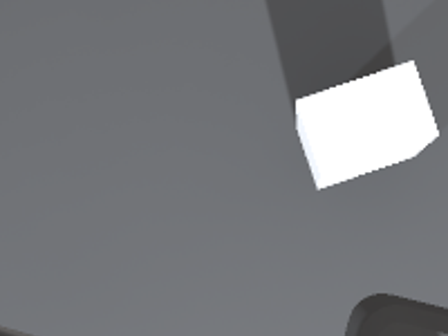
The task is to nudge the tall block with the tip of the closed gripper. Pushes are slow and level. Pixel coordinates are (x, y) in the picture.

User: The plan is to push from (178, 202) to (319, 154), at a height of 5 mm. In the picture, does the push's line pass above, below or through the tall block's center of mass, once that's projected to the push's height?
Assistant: Through it

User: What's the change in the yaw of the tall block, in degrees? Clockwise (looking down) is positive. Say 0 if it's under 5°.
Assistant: 0
